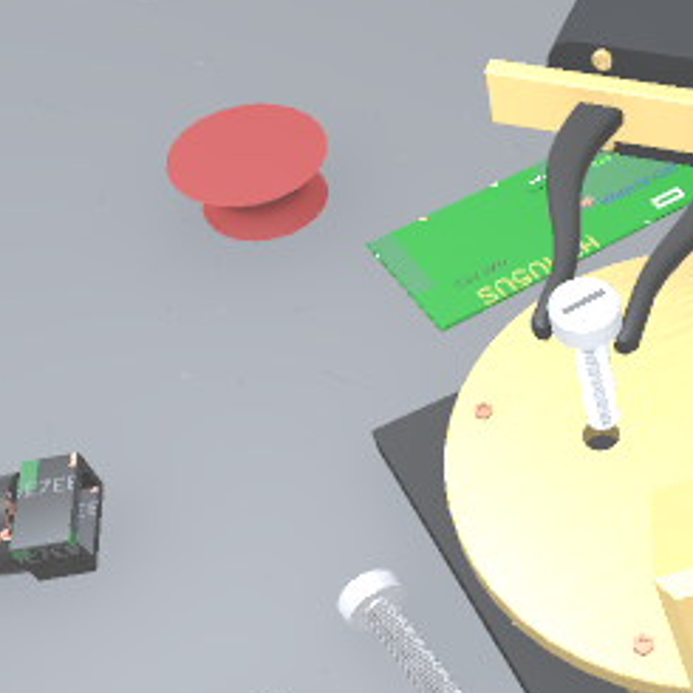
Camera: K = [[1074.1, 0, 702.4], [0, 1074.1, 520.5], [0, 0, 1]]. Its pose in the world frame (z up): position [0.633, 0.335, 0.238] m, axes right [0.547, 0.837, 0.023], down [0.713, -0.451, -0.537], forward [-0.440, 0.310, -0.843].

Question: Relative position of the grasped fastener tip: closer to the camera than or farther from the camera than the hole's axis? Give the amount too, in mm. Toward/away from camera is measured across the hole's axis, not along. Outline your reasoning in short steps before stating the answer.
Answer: Tip at [602, 417], hole at [601, 435]
Gap along the axis ≈ 0.5 mm
Pushed straight in, it lands at [602, 419]
Its miss has a component of 16.0 px farther from the camera
Scale that way ≈ 3.32 px/mm
Offset = 16.0 / 3.32 = 4.8 mm
Answer: 4.8 mm farther
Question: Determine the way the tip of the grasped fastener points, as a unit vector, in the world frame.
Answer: [0.00, 0.05, -1.00]
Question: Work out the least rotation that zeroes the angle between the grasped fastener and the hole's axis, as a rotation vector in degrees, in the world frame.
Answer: [-3, 0, 0]
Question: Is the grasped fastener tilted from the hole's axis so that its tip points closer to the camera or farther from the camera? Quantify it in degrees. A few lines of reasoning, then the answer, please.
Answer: Tip at [602, 417]
30 mm back along its center line: [588, 334]
If it were straight, that would be at [594, 332]
The difference has a component of 1.7 px closer to the camera
At about 3.46 px/mm, that's 1.7 / 3.46 = 0.5 mm
Its top leans asin(0.5 / 30) = 1° that way, so its tip points farther from the camera
Answer: 1 degree farther
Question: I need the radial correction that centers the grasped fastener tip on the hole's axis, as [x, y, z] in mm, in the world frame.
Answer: [4.0, -2.8, 0.0]
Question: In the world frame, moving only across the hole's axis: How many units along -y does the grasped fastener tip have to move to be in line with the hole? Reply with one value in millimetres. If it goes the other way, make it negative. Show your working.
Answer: Move right ≈ -0.7 mm, along [0.44, 0.90, 0.00]
Move farther from the camera ≈ -4.8 mm, along [-0.90, 0.44, 0.00]
y: -0.7 × 0.9 + -4.8 × 0.44 = -2.7 mm
Answer: 2.7
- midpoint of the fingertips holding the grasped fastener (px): [581, 340]
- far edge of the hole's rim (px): [599, 420]
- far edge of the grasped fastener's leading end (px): [601, 405]
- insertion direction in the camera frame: [-0.02, 0.54, 0.84]
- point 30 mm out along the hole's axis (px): [593, 350]
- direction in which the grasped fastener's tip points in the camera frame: [0.02, 0.52, 0.85]
